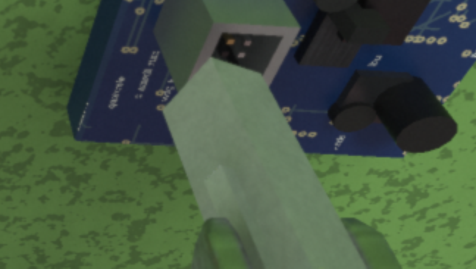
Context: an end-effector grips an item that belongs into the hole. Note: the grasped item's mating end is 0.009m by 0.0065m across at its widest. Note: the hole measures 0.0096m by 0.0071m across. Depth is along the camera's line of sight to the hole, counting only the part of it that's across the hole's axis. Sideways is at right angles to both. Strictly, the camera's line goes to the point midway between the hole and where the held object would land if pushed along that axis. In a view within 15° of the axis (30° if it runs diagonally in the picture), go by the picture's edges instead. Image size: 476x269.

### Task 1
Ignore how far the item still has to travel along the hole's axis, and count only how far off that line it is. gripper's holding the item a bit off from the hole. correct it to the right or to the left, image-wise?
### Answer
to the right
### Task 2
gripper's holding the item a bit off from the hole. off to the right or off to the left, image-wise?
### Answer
to the left
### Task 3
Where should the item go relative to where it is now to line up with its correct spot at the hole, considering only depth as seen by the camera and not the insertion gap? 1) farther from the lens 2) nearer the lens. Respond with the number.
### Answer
1
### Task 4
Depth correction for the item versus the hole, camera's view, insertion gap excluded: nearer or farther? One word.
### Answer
farther
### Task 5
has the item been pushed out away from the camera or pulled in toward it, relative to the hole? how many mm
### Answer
pulled in toward the camera, 2.9 mm
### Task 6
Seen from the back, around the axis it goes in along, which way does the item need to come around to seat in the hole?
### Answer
Counterclockwise
